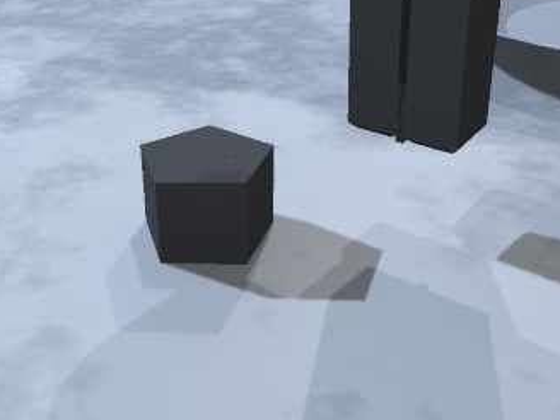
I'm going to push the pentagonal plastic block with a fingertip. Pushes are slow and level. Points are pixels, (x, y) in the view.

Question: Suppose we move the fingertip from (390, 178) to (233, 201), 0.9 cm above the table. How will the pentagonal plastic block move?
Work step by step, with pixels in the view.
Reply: In the view, it goes mostly left.
The center of mass is at (206, 194). Projected to the push's height, it's at (206, 205).
The push's line passes through the center of mass.
Pushing left, through the center of mass, slides it with almost no turn.
Answer: It slides along with almost no turn.
